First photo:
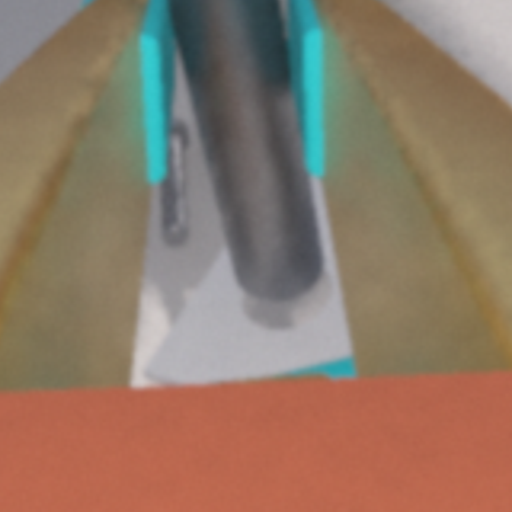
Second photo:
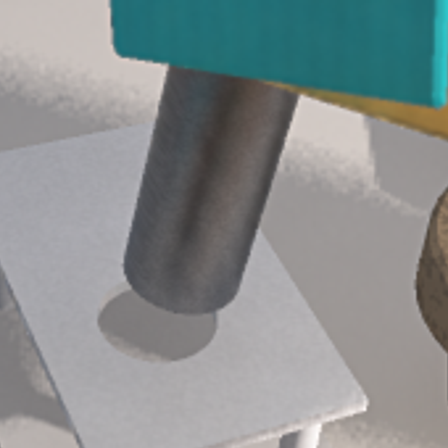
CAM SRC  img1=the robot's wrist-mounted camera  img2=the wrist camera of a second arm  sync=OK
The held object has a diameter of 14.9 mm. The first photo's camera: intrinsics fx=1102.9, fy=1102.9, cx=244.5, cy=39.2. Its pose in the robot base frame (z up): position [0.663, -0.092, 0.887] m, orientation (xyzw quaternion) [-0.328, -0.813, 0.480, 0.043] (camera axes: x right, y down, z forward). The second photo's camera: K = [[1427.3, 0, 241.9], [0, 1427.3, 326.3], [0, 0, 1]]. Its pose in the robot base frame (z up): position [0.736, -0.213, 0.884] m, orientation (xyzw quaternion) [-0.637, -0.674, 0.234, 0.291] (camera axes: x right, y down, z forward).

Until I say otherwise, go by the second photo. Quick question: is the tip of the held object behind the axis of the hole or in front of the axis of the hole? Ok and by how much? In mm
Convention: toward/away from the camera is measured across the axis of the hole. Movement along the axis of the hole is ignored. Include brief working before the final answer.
The second photo: lower end at [179, 279], hole at [157, 317]
The first photo: lower end at [280, 269], hole at [286, 293]
Let g be the gap along the axis, d the offset away from the second photo's camera, and s the offset to the right in the second photo
s ≈ 2.4 mm
In the second photo it looks 5.0 mm out along the axis: 0.69 g + 0.72 d - 0.01 s = 5.0
In the first photo it looks 0.1 mm across the axis (right is positive): 0.91 d + 0.42 s = 0.1
Solving: g = 8.3 mm, d = -1.0 mm
Answer: 1.0 mm in front
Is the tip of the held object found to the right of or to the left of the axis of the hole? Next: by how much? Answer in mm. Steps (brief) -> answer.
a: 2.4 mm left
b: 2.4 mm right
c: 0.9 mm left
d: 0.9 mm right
Lower end at [179, 279], hole at [157, 317]
Gap along the axis ≈ 8.2 mm
Pushed straight in, it lands at [175, 324]
Its miss has a component of 18.7 px to the right
Scale that way ≈ 7.68 px/mm
Offset = 18.7 / 7.68 = 2.4 mm
Answer: b
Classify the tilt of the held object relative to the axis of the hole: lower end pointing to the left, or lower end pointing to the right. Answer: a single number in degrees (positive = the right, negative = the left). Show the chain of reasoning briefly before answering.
Lower end at [179, 279]
30 mm back along its center line: [231, 89]
If it were straight, that would be at [196, 87]
The difference has a component of 35.0 px to the right
At about 9.0 px/mm, that's 35.0 / 9.0 = 3.9 mm
Its upper end leans asin(3.9 / 30) = 7° that way, so its lower end points to the left
Answer: -7
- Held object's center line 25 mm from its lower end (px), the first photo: [257, 163]
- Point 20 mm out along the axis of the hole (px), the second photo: [166, 202]
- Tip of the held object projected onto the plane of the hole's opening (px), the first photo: [291, 303]
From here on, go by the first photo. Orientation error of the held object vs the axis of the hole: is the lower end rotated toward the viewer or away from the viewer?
Away
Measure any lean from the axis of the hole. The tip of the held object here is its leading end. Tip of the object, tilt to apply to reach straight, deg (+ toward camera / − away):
6°
